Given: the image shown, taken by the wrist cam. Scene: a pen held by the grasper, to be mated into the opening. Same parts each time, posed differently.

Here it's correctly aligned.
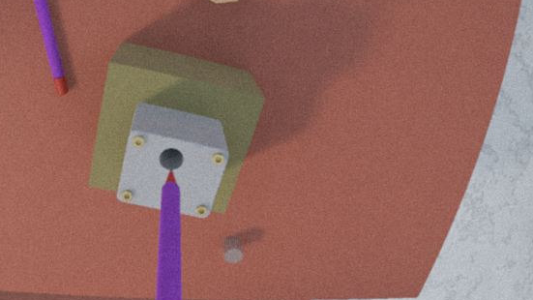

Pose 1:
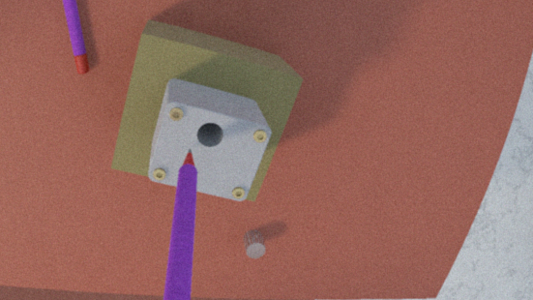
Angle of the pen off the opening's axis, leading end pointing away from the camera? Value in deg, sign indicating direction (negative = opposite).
-5.7

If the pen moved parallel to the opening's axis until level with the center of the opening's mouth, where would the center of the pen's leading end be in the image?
(189, 147)

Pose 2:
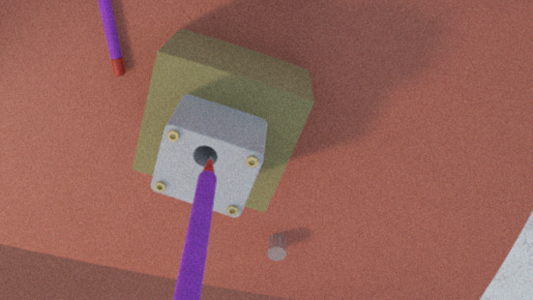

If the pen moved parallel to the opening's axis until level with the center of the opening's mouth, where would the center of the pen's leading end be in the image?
(214, 146)
